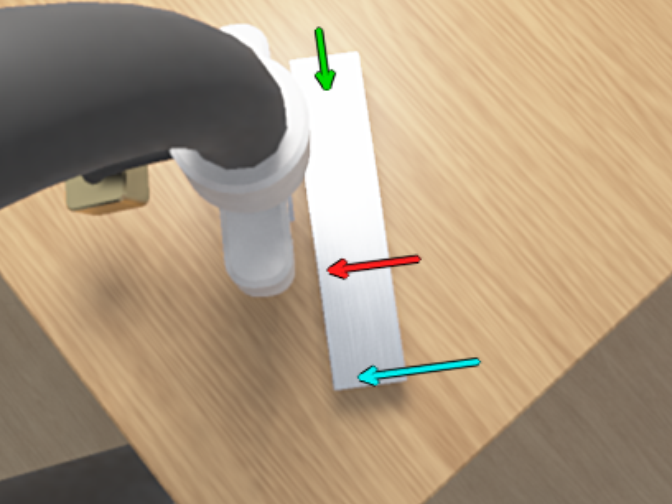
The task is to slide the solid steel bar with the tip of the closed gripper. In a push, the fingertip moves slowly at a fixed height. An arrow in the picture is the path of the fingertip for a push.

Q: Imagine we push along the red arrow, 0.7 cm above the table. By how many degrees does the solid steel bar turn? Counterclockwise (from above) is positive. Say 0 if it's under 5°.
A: -25
